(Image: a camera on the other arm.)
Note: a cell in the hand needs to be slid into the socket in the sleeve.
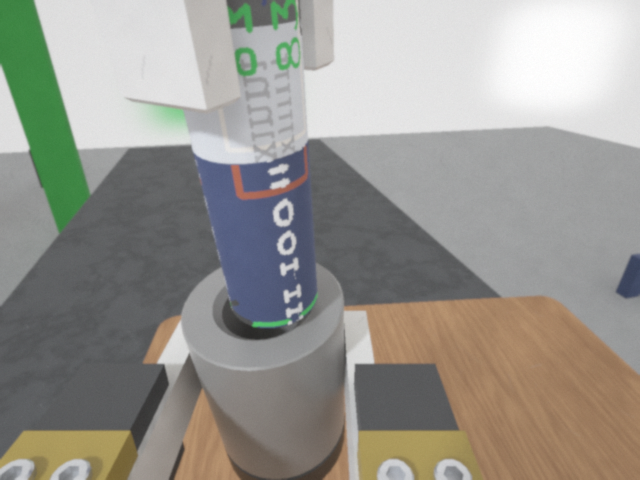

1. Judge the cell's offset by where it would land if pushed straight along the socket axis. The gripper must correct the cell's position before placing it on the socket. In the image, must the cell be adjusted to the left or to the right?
To the left
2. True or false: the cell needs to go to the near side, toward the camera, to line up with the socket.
False
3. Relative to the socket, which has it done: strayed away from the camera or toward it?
toward
